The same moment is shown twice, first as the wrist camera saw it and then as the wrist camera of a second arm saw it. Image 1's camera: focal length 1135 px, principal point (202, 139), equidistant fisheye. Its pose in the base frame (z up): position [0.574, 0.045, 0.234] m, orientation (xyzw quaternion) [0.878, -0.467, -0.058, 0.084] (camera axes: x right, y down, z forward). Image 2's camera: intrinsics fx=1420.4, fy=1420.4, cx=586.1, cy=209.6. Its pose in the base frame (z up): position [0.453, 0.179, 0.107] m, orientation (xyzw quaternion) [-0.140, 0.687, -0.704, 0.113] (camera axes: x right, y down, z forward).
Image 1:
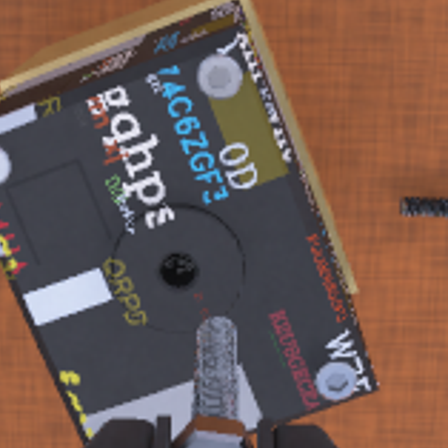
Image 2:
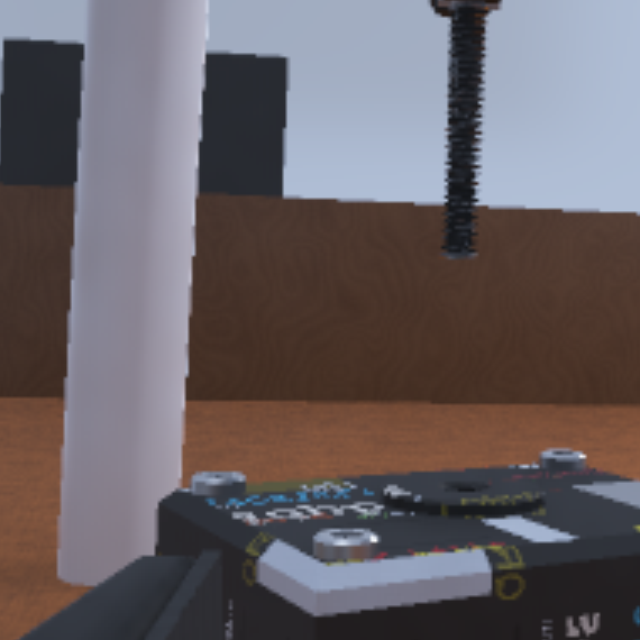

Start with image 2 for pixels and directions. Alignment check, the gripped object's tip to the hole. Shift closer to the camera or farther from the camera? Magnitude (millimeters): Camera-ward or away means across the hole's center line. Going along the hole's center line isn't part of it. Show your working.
Image 2: leading end at (458, 258), hole at (463, 486)
Image 1: leading end at (217, 334), hole at (177, 271)
Let g be the gap along the axis, d the offset away from image 2's camera, and s the offset to the right in image 2
s ≈ -1.9 mm
In image 2 it looks 28.0 mm out along the axis: 0.98 g + 0.18 d = 28.0
In image 1 it looks 5.9 mm across the axis (right is positive): 1.0 d - 0.01 s = 5.9
Solving: g = 27.5 mm, d = 5.9 mm
=> 5.9 mm closer
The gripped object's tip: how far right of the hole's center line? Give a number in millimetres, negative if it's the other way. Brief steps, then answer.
Leading end at (458, 258), hole at (463, 486)
Gap along the axis ≈ 27.4 mm
Pushed straight in, it lands at (448, 477)
Its miss has a component of 15.2 px left
Scale that way ≈ 8.17 px/mm
Offset = 15.2 / 8.17 = 1.9 mm
=> -1.9
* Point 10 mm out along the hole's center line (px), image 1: (174, 294)
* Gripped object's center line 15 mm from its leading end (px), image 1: (215, 383)
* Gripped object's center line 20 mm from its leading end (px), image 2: (464, 98)
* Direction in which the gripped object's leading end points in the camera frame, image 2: [-0.04, 1.00, -0.02]
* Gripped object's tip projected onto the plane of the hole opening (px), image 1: (219, 265)
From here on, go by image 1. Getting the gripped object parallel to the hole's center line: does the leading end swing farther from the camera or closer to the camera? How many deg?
0 deg
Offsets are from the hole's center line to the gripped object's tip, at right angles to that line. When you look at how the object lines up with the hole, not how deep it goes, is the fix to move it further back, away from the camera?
Yes
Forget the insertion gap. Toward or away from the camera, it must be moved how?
Away from the camera
